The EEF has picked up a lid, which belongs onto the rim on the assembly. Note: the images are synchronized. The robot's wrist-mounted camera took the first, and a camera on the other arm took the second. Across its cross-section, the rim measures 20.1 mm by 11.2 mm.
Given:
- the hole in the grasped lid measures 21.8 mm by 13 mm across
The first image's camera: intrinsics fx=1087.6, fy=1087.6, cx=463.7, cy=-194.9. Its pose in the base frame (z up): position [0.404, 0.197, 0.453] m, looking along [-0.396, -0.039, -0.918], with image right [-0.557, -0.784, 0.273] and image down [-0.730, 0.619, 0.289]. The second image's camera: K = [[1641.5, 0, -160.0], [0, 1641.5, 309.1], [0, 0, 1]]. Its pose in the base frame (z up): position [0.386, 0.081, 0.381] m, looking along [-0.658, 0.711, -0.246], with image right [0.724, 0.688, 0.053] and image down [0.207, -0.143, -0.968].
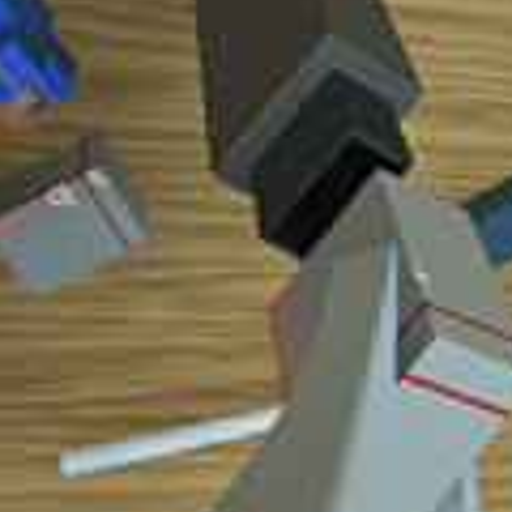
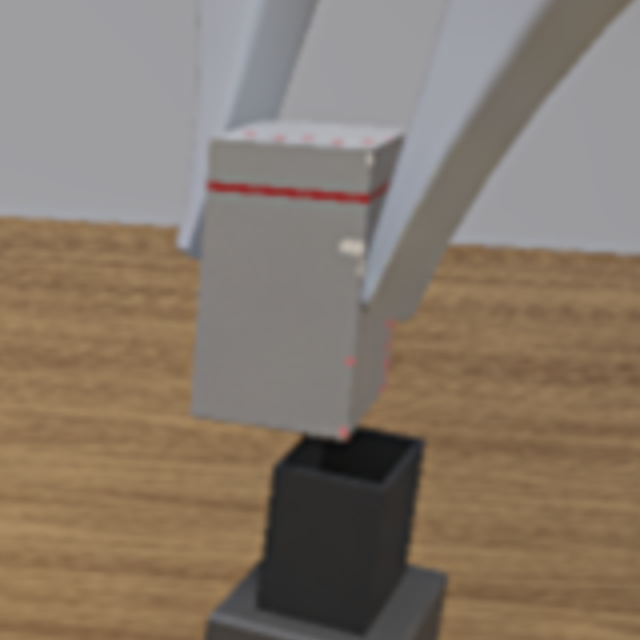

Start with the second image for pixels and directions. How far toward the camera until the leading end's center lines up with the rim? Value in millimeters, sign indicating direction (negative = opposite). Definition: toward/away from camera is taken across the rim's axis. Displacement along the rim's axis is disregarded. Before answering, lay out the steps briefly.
The second image: leading end at (292, 402), rim at (352, 451)
The first image: leading end at (368, 256), rim at (337, 201)
Let g be the gap along the axis, d the offset away from the second image's camera, and s the offset to the right in the second image
s ≈ -6.7 mm
In the second image it looks 4.3 mm out along the axis: 0.95 g + 0.3 d + 0.01 s = 4.3
In the first image it looks 2.0 mm across the axis (right is positive): -0.64 d - 0.77 s = 2.0
Solving: g = 3.0 mm, d = 4.9 mm
Final answer: 4.9
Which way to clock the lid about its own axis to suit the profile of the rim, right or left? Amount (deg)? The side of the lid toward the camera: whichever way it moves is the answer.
3° left
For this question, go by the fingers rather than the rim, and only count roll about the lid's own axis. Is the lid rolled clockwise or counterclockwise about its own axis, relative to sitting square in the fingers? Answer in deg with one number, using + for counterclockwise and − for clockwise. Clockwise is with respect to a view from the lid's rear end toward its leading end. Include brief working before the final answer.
Across its leading end, its midline runs from (220, 392) to (367, 413)
Square in the fingers, that would run from (240, 386) to (349, 420)
So it's rolled about 32° counterclockwise
Final answer: 32
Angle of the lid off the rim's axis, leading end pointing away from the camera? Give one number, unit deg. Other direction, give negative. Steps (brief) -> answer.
If it were straight, the lid would be seen about 74° from end-on
It's seen about 76° from end-on
Its rear end leans 76 - 74 = 2° away from the camera, so its leading end points toward the camera
Final answer: -2
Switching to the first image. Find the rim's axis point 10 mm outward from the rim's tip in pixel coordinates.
(350, 249)
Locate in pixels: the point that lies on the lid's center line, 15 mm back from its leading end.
(394, 341)
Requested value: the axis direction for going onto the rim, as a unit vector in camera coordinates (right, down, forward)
[-0.27, -0.29, 0.92]
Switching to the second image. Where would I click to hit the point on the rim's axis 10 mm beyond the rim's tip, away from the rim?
(364, 360)
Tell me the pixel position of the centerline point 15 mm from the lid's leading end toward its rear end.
(303, 266)
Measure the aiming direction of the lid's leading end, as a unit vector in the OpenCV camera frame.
[-0.02, 0.98, 0.21]
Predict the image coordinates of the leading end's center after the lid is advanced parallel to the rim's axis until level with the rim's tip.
(289, 429)
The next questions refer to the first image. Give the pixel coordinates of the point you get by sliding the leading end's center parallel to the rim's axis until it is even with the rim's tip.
(364, 242)
